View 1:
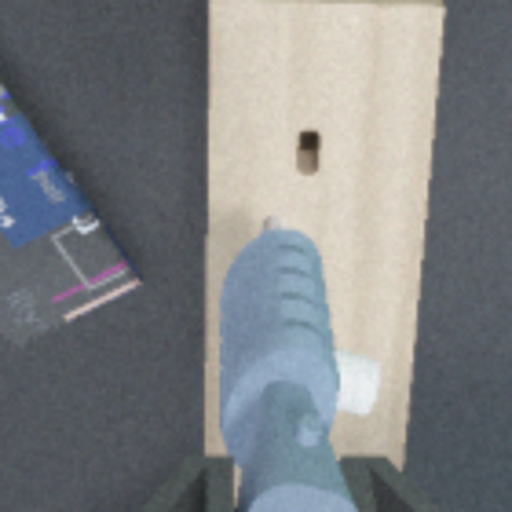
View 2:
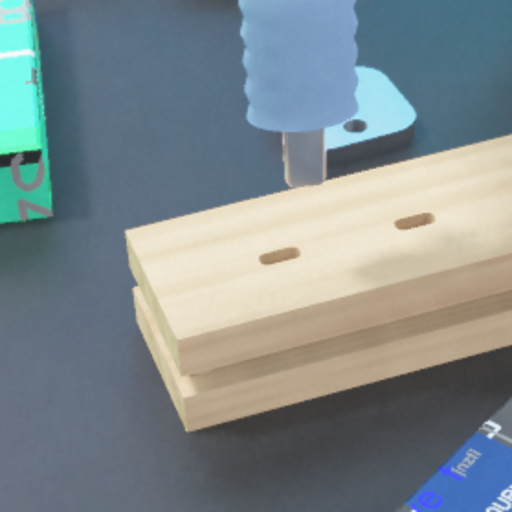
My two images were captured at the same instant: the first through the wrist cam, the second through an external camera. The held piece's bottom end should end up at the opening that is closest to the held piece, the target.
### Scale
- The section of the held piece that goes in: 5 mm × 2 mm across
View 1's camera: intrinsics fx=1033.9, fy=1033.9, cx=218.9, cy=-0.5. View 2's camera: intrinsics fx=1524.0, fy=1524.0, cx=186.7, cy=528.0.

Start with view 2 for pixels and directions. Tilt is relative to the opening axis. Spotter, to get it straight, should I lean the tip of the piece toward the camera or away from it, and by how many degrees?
Away from the camera, 2°
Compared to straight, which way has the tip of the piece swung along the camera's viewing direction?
Toward the camera
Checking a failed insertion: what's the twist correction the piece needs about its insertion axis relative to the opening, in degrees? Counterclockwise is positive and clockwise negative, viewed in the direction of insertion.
15°
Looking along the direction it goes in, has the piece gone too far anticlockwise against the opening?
No
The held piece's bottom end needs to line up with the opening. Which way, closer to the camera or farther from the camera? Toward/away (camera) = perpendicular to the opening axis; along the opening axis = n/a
Farther
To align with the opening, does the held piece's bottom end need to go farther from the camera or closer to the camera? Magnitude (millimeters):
Farther, 3.4 mm
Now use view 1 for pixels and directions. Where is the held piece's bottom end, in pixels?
[267, 233]
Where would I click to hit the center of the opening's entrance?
[308, 152]
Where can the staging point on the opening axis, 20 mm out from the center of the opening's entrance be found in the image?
[315, 250]
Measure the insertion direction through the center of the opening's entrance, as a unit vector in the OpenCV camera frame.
[0.05, -0.32, 0.95]
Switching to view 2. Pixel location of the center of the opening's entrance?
[279, 255]
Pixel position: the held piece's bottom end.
[305, 182]
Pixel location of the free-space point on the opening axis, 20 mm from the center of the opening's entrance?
[274, 123]
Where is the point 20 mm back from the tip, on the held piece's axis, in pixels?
[299, 31]
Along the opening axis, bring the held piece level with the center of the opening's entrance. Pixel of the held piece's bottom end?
[307, 270]
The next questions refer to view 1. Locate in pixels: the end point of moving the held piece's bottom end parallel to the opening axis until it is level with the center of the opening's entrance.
[268, 169]
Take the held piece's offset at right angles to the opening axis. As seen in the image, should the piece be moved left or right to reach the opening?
Right
